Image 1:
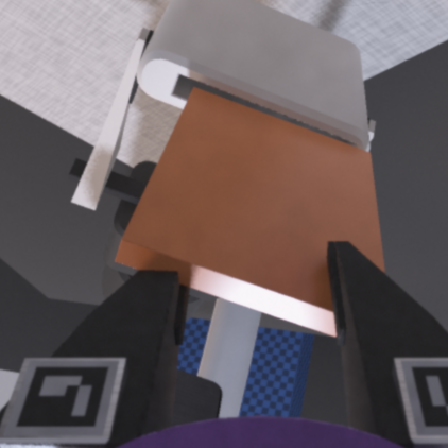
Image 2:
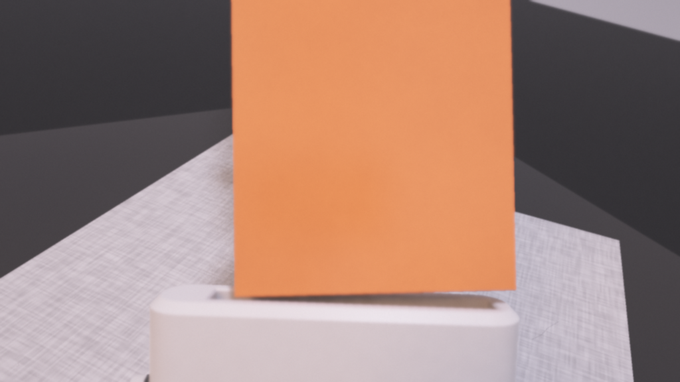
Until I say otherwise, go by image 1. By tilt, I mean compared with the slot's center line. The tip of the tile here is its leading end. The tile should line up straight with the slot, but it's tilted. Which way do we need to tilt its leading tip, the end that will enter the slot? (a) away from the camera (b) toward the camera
b

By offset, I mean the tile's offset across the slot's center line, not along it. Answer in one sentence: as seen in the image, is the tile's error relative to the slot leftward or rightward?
Its error is rightward.

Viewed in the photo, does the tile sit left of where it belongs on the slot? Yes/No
No

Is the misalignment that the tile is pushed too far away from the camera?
Yes

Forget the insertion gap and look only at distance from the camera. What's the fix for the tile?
Move it toward the camera.

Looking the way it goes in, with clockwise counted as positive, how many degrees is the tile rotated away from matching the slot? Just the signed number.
-3

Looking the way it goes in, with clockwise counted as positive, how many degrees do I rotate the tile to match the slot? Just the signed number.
+3

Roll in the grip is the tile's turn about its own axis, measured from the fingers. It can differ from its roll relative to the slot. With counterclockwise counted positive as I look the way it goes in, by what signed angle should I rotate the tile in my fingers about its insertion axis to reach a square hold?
20°
